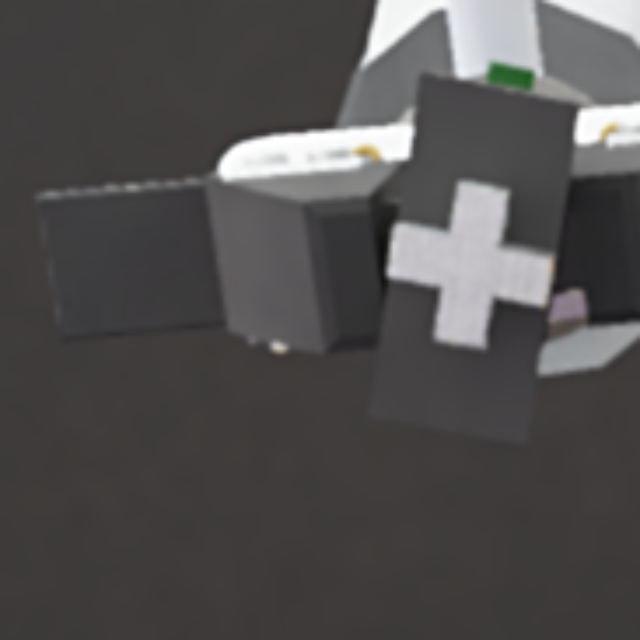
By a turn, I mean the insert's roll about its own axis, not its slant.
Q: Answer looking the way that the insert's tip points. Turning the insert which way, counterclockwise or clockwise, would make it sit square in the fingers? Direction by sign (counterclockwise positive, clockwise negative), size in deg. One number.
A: -16

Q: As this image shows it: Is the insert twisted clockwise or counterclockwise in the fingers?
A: Clockwise

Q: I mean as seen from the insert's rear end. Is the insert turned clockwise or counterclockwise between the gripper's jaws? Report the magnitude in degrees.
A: 16° counterclockwise
